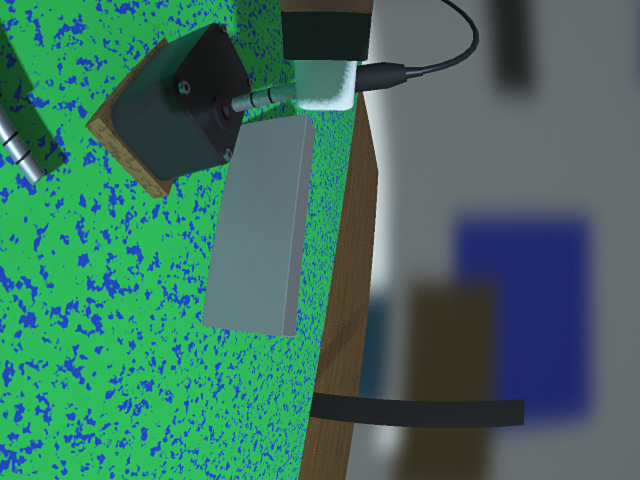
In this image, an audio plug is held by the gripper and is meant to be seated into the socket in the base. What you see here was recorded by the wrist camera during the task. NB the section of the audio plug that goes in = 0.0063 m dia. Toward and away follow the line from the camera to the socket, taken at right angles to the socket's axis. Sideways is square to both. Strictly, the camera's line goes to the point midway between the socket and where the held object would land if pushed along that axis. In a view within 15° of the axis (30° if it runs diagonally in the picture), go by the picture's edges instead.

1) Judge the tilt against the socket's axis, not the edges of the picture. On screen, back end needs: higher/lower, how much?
Higher, 2°
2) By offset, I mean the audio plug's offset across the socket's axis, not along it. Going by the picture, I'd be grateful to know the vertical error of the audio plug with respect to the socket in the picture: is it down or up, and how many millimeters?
Up, 1.7 mm
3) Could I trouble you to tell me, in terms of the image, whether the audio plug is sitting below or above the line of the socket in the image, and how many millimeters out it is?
Above, 1.7 mm
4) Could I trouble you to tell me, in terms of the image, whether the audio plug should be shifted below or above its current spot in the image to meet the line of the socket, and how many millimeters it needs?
Below, 1.7 mm
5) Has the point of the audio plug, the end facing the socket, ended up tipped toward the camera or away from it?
Away from it
